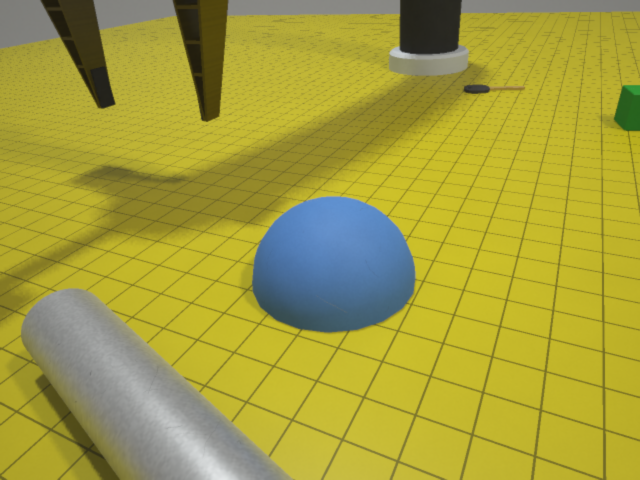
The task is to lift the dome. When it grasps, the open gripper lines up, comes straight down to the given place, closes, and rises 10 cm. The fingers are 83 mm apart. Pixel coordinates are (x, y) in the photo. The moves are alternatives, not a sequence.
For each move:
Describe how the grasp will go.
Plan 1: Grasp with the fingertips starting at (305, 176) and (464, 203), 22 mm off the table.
The fingers miss it, and close on air.
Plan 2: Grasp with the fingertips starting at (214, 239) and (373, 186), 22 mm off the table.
It slips out as the fingers close.
